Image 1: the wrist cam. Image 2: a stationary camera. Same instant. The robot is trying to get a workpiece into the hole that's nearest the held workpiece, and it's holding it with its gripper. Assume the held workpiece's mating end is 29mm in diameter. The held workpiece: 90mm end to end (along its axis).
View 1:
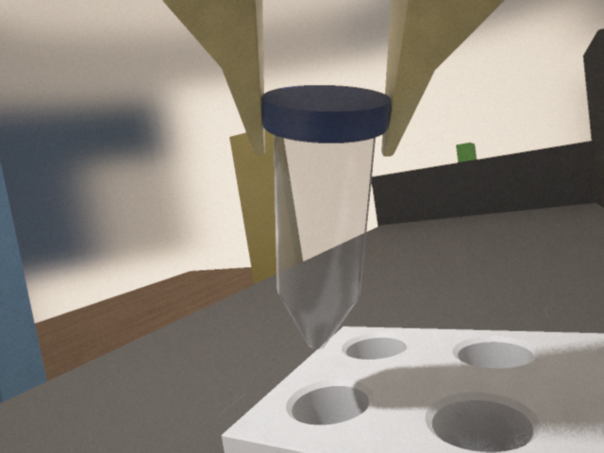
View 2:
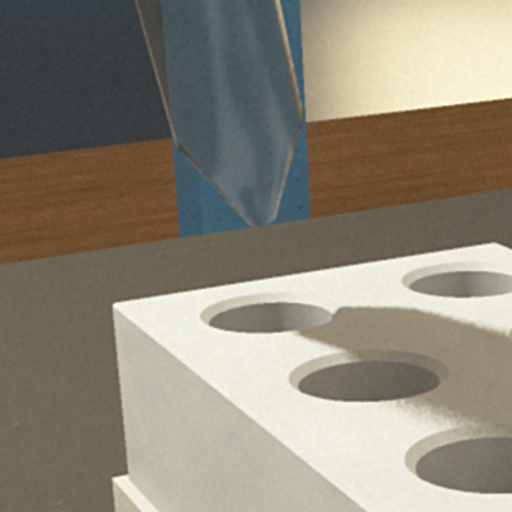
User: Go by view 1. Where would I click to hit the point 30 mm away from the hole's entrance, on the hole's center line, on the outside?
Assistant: (317, 323)

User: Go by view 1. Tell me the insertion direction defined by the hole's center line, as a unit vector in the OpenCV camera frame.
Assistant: [0.15, 0.98, 0.08]

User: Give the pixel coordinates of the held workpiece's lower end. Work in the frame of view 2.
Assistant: (260, 216)

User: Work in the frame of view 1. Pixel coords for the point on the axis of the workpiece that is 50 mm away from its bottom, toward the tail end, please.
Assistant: (321, 225)

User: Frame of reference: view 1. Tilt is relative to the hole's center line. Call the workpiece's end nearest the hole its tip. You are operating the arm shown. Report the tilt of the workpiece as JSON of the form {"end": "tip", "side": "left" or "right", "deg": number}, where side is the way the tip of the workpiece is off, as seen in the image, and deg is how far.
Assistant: {"end": "tip", "side": "left", "deg": 8}

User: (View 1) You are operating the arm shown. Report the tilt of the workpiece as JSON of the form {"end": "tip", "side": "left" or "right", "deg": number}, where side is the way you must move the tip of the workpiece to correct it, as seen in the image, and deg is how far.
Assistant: {"end": "tip", "side": "right", "deg": 8}

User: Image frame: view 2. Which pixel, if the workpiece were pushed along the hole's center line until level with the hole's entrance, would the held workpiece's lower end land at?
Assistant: (266, 311)

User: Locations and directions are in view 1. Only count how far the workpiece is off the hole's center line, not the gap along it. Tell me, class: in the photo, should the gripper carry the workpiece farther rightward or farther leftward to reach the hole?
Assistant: It should carry it farther rightward.

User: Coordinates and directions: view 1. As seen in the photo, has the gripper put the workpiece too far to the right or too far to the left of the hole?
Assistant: It has put it too far to the left.

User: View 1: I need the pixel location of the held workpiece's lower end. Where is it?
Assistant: (316, 342)

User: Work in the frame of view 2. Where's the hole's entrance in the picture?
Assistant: (270, 312)

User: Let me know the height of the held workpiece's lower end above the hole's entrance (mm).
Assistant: 22.9 mm

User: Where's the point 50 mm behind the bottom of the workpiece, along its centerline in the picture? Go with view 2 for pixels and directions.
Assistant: (215, 30)

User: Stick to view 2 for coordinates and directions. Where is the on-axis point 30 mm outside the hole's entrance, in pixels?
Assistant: (263, 187)

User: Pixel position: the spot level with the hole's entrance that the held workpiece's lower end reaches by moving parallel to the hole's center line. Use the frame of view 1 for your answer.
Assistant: (325, 400)

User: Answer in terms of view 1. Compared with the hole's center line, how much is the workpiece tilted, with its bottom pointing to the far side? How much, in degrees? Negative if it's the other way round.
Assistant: +25

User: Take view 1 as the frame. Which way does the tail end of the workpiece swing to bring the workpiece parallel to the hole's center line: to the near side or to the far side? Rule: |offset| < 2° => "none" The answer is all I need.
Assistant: far side

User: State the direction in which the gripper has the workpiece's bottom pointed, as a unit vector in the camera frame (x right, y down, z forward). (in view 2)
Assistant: [0.13, 0.70, 0.71]

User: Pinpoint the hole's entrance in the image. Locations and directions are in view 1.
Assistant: (329, 399)
